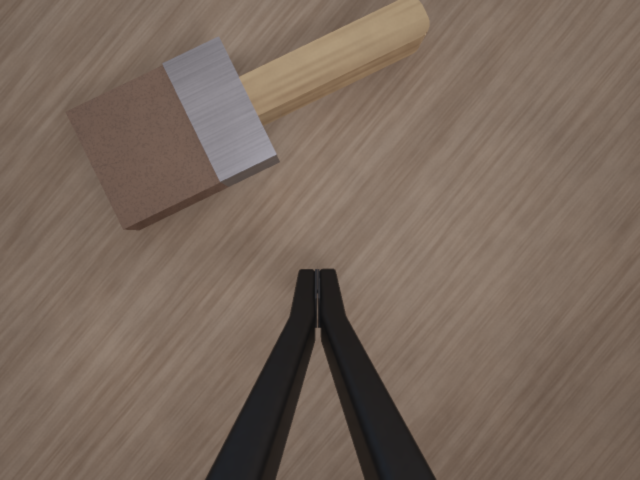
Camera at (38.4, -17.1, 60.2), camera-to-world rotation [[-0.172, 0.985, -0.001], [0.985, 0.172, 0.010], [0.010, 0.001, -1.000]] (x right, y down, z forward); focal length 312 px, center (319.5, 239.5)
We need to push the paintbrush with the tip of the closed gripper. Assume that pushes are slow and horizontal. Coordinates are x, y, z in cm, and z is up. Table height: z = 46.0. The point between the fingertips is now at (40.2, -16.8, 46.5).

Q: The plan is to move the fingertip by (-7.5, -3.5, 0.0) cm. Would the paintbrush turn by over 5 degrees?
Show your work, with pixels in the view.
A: The push goes from (317, 283) to (268, 101).
In the view, it goes mostly up.
The center of mass is at (231, 112).
The push's line passes right of the center of mass.
Pushing up, right of the center of mass, turns it counterclockwise.
Answer: Yes.
